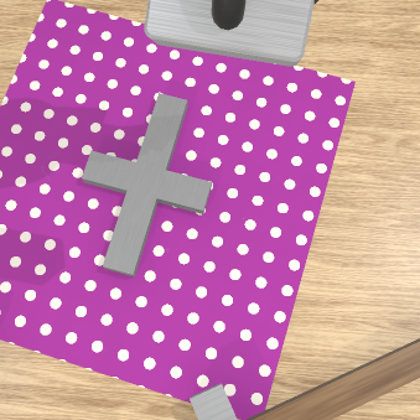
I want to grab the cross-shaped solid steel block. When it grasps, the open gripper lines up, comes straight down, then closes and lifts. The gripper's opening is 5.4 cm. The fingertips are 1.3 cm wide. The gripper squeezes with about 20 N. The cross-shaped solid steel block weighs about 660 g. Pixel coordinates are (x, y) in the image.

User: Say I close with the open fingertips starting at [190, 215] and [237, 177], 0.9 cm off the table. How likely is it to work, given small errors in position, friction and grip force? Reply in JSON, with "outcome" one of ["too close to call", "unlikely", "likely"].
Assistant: {"outcome": "unlikely"}
